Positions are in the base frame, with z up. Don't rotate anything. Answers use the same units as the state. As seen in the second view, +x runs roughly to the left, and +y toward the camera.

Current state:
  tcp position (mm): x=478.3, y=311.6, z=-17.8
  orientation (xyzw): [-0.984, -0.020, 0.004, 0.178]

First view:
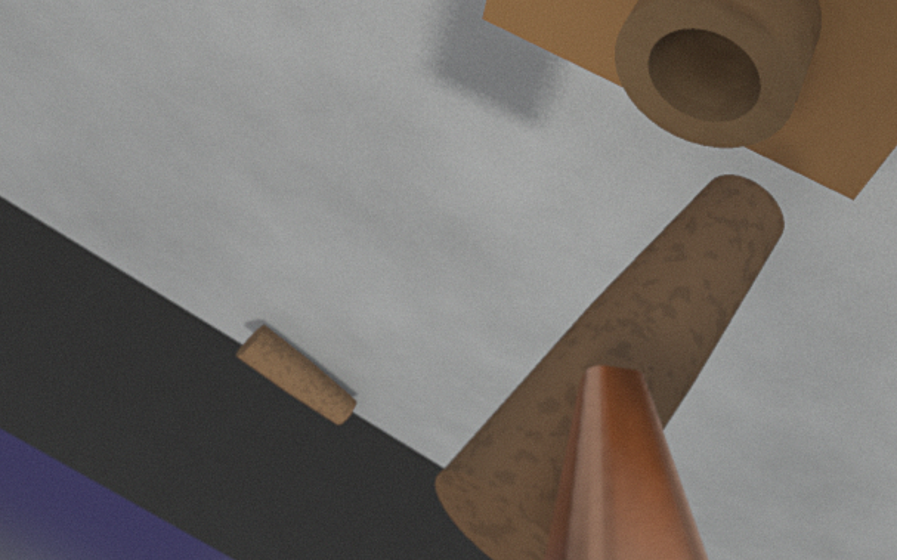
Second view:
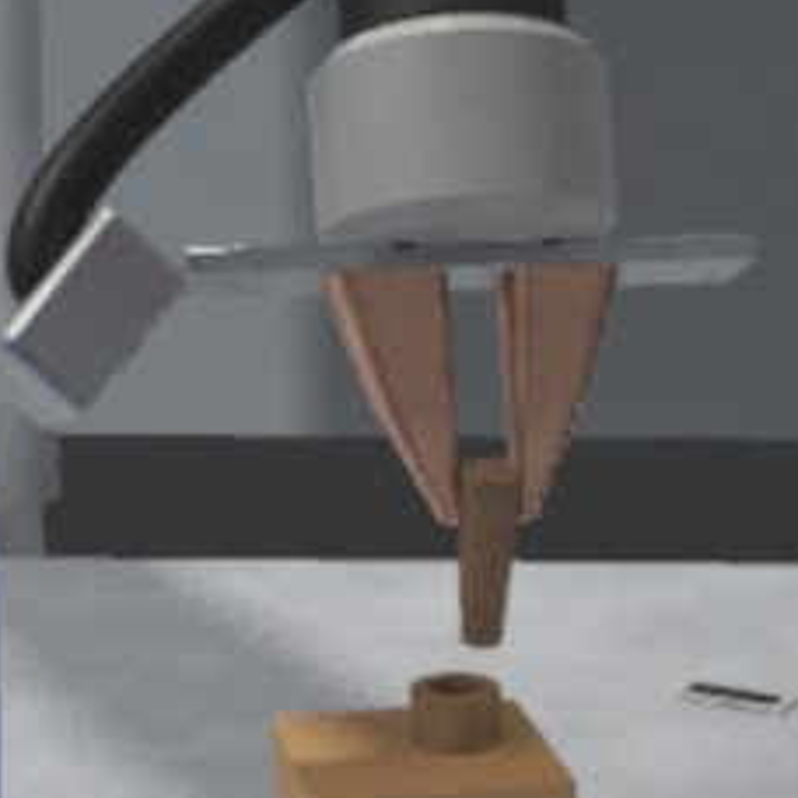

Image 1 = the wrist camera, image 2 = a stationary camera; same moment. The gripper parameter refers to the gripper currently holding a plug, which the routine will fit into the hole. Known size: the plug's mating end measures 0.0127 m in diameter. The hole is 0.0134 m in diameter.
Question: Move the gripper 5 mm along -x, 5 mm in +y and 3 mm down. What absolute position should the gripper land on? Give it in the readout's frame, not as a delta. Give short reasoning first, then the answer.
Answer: Now at x=478.3, y=311.6, z=-17.8
Move by x=-5.0, y=5.0, z=-3.0
x: 478.3 - 5.0 = 473.3
y: 311.6 + 5.0 = 316.6
z: -17.8 - 3.0 = -20.8
So: x=473.3, y=316.6, z=-20.8
